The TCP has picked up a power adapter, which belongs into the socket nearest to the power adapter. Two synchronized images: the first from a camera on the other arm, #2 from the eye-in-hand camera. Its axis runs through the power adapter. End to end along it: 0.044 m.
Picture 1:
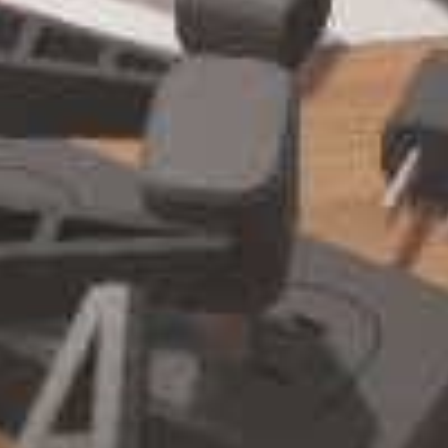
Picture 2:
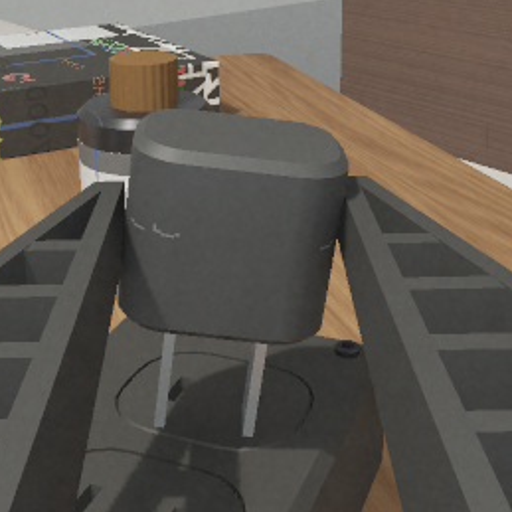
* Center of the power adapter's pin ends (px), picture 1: (232, 325)
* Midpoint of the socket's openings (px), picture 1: (290, 348)
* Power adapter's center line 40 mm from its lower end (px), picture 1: (220, 143)
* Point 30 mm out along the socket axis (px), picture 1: (296, 198)
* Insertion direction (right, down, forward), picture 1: [-0.04, 0.73, 0.68]
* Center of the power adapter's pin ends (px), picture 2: (203, 420)
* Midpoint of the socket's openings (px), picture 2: (214, 396)
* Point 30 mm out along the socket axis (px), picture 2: (211, 217)
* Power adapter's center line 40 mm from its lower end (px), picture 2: (238, 164)
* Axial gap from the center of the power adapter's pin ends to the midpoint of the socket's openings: 2.1 mm
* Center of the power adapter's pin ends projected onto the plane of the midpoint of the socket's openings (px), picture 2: (203, 432)
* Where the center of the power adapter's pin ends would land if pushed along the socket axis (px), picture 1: (232, 335)
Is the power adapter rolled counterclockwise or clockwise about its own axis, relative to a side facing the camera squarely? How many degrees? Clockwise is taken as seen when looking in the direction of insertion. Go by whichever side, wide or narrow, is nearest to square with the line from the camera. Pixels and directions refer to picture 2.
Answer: Counterclockwise, 3 degrees
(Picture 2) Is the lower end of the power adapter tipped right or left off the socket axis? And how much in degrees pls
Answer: Left, 8 degrees
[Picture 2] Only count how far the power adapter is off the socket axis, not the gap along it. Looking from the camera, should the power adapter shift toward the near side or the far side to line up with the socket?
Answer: Far side
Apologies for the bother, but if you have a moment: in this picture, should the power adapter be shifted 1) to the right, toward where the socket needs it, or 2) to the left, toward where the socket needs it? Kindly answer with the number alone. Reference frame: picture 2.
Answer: 1
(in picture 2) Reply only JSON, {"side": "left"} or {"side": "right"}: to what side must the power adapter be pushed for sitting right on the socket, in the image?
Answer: {"side": "right"}
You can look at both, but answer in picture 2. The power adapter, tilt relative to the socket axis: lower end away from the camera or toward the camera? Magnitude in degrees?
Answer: Away, 2 degrees
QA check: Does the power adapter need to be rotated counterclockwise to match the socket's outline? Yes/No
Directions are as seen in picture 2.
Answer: No
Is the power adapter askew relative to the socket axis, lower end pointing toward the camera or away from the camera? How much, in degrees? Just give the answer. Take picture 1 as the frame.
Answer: Away, 8 degrees
